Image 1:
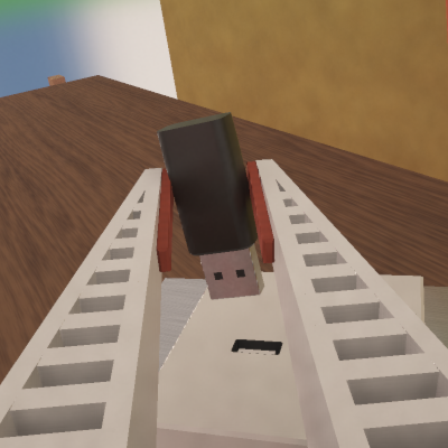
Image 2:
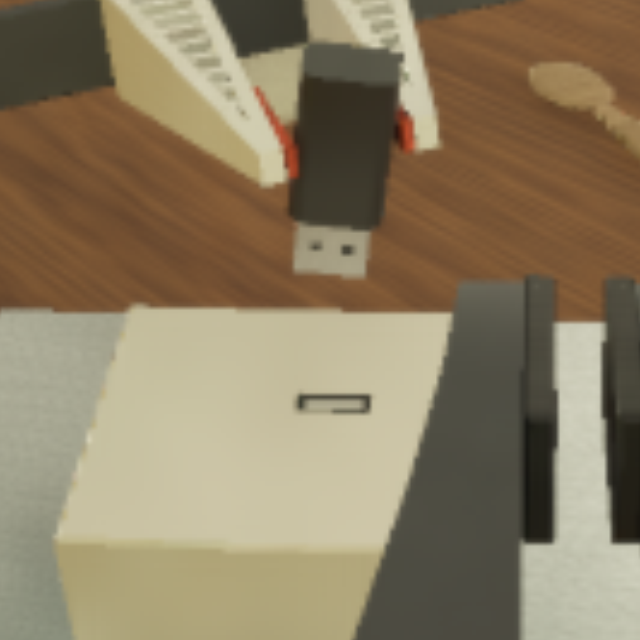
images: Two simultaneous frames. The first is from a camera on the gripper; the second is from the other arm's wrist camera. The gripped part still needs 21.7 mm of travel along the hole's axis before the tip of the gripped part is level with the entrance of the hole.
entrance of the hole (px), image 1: [256, 346]
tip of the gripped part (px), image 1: [237, 293]
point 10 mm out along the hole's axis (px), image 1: [251, 313]
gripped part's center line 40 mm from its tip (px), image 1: [194, 123]
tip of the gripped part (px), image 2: [329, 266]
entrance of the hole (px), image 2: [333, 403]
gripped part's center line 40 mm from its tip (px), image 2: [352, 64]
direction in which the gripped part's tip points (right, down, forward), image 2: [-0.21, 0.81, 0.55]
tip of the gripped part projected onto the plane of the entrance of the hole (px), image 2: [335, 372]
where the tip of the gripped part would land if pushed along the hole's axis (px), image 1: [250, 370]
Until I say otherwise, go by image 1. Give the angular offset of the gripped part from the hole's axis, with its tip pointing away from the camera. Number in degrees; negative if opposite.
-9
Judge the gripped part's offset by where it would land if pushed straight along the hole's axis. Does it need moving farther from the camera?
Yes.
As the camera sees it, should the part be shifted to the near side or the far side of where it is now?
the far side
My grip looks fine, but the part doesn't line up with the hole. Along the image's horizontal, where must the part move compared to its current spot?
To the right of it.
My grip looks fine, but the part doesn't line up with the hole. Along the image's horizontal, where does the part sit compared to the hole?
To the left of it.
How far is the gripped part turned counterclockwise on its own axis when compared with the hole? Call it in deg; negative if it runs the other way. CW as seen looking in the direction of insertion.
2
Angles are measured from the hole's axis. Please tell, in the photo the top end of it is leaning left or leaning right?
left
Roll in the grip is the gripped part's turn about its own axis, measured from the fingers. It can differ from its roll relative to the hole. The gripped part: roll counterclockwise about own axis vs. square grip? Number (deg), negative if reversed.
-19
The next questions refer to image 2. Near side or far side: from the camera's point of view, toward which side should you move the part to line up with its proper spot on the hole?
Near side
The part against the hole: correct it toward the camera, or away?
toward the camera
